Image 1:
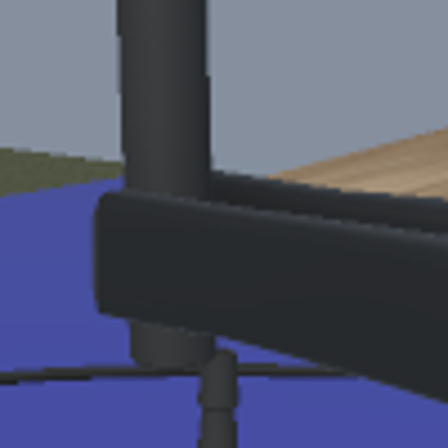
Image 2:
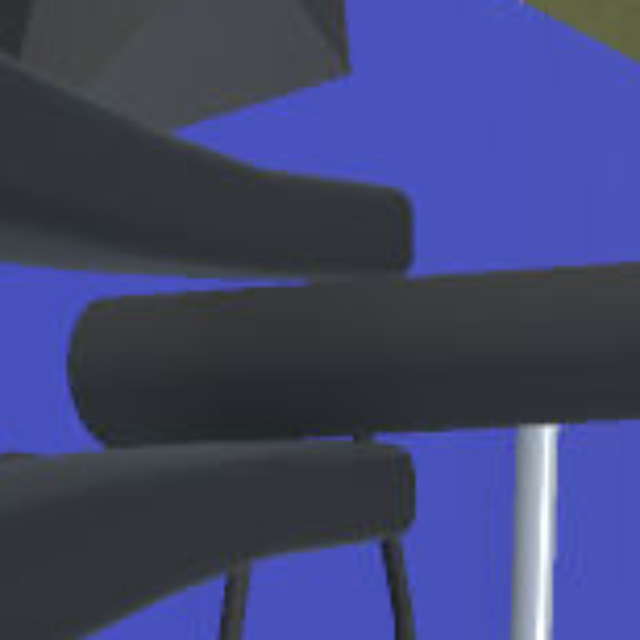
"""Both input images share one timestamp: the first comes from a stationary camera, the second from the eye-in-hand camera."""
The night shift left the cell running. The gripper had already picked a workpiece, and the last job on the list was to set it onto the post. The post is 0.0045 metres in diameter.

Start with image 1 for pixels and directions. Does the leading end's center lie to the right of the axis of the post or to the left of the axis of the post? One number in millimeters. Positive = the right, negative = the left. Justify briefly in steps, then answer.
Leading end at (173, 357), post at (219, 351)
Gap along the axis ≈ 0.5 mm
Pushed straight on, it lands at (173, 361)
Its miss has a component of 45.5 px to the left
Scale that way ≈ 9.55 px/mm
Offset = 45.5 / 9.55 = 4.8 mm
=> -4.8
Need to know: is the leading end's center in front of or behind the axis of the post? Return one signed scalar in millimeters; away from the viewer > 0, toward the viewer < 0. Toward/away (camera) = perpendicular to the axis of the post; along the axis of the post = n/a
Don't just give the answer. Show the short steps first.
Image 1: leading end at (173, 357), post at (219, 351)
Image 2: leading end at (108, 374), post at (97, 490)
Let g be the gap along the axis, d the offset away from image 1's camera, and s the offset to the right in image 1
s ≈ -4.8 mm
In image 1 it looks -0.7 mm out along the axis: 0.97 g + 0.23 d = -0.7
In image 2 it looks -6.9 mm across the axis (down is positive): 0.74 d + 0.67 s = -6.9
Solving: g = 0.5 mm, d = -5.0 mm
=> -5.0
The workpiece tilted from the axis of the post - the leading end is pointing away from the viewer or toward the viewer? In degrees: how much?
3° away
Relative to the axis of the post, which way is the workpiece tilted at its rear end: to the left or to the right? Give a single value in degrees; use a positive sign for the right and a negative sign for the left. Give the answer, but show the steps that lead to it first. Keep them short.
Leading end at (173, 357)
30 mm back along its center line: (164, 72)
If it were straight, that would be at (177, 69)
The difference has a component of 12.7 px to the left
At about 9.89 px/mm, that's 12.7 / 9.89 = 1.3 mm
Its rear end leans asin(1.3 / 30) = 2° that way, so its leading end points to the right
=> -2
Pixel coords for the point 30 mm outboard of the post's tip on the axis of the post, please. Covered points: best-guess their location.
(223, 68)
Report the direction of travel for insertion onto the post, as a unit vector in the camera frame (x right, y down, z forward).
[-0.03, 0.97, 0.25]
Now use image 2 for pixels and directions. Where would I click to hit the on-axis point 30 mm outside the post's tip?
(584, 500)
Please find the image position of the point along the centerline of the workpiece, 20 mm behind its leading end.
(428, 353)
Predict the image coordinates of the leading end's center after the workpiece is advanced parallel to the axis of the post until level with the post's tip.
(100, 373)
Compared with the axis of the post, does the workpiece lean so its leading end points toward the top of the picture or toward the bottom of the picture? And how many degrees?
4° down
